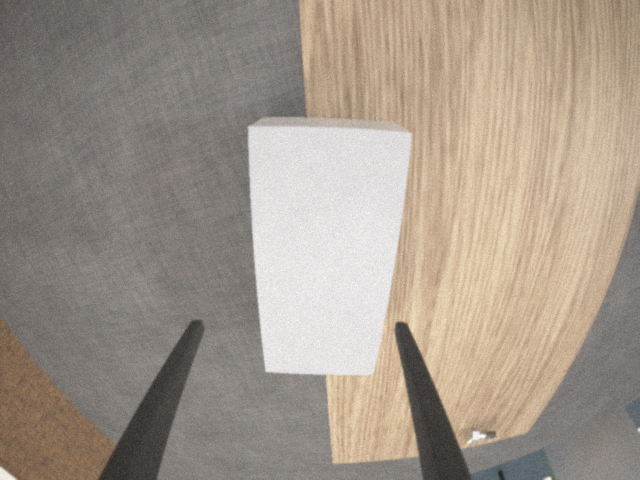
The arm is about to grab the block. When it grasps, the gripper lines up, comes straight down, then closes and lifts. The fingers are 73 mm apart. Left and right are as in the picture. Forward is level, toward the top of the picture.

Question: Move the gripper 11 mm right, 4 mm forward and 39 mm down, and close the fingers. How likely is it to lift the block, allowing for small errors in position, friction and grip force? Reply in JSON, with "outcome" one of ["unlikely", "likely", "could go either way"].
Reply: {"outcome": "could go either way"}
